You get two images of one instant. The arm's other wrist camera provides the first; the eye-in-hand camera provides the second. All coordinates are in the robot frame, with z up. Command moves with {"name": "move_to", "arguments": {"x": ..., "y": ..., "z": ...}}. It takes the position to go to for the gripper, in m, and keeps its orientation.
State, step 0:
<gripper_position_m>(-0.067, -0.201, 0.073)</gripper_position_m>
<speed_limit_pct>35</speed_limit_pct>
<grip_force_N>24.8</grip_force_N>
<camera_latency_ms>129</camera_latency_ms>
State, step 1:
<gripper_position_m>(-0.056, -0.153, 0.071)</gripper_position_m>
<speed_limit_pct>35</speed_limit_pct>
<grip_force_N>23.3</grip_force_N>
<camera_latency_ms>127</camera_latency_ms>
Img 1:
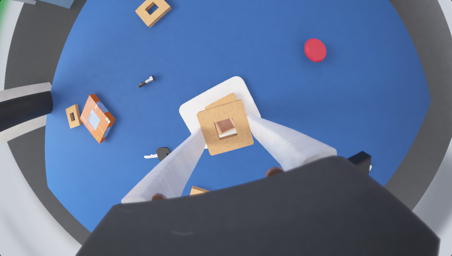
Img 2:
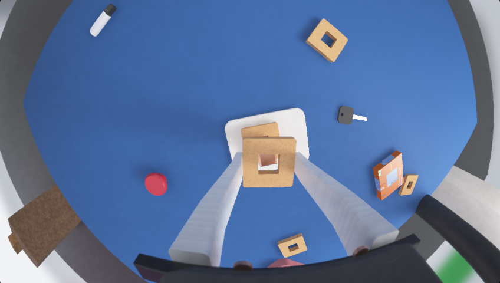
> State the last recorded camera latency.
127 ms
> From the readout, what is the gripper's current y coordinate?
-0.153
